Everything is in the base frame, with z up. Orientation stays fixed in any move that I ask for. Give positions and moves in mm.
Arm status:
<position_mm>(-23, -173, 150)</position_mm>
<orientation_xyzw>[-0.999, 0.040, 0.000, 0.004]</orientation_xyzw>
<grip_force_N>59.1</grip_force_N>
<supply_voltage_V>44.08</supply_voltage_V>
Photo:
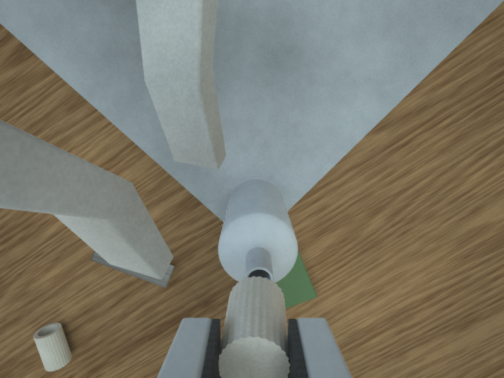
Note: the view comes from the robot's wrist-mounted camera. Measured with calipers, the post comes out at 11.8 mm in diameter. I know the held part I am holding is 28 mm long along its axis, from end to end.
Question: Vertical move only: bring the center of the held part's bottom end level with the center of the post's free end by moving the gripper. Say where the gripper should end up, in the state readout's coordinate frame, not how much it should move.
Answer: (-23, -173, 125)

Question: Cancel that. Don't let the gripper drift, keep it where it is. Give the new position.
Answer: (-23, -173, 150)
